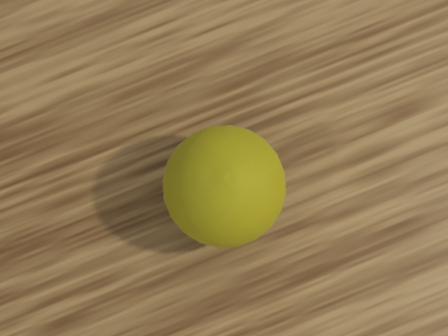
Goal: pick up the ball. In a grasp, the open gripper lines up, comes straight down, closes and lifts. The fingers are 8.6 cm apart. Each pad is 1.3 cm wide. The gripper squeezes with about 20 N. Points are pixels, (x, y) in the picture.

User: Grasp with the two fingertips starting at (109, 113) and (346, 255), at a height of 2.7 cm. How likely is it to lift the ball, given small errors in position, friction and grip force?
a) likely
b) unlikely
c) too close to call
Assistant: c
